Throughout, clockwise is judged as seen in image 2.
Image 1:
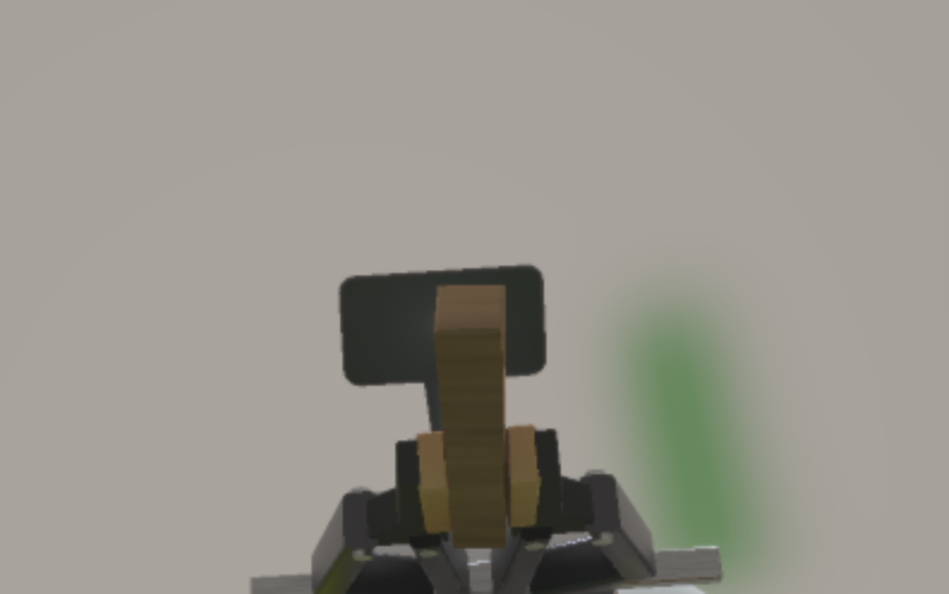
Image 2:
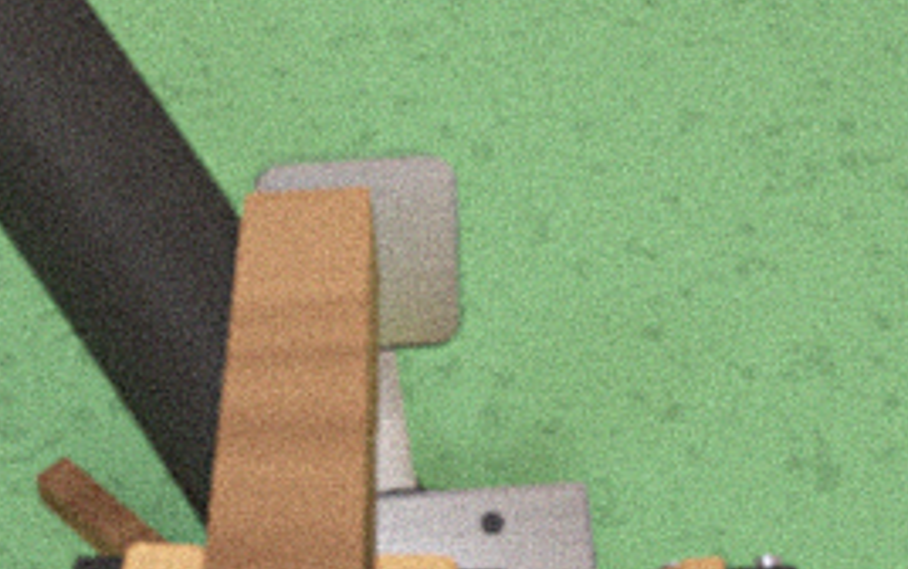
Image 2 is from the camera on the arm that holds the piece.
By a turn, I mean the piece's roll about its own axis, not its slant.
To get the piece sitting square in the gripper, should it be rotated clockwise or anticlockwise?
clockwise
